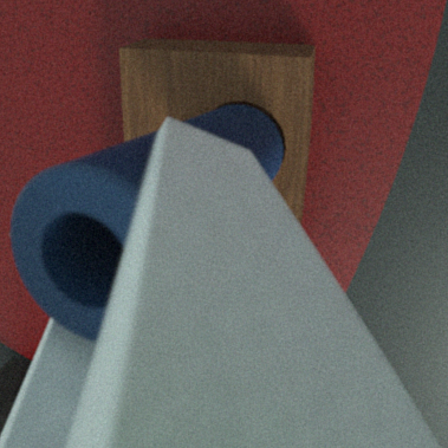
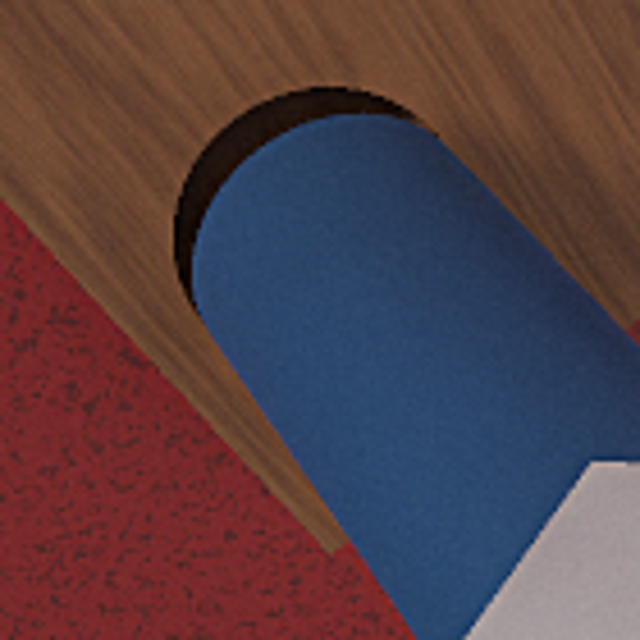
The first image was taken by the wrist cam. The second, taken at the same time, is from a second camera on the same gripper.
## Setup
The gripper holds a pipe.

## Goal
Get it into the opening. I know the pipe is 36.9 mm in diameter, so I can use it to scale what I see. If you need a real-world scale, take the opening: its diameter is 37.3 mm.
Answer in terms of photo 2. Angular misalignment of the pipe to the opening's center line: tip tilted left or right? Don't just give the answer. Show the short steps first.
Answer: Tip at (341, 254)
50 mm back along its center line: (530, 487)
If it were straight, that would be at (479, 431)
The difference has a component of 49.5 px right
At about 9.46 px/mm, that's 49.5 / 9.46 = 5.2 mm
Its tail end leans asin(5.2 / 50) = 6° that way, so its tip points left
So: Left

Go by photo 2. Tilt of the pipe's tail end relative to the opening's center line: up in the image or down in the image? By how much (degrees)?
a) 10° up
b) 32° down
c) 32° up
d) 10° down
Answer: d
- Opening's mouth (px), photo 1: (241, 144)
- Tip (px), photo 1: (237, 150)
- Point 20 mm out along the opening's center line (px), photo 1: (228, 163)
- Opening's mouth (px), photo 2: (326, 235)
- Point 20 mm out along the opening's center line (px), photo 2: (373, 295)
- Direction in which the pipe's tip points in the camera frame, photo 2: [-0.53, -0.59, 0.61]
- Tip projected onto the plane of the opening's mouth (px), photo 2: (326, 235)
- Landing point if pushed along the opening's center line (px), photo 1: (241, 144)

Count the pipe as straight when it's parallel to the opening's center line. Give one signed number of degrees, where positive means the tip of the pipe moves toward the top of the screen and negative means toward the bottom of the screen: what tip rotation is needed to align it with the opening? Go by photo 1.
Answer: 11

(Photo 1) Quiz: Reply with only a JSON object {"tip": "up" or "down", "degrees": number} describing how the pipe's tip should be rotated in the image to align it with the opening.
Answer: {"tip": "up", "degrees": 11}
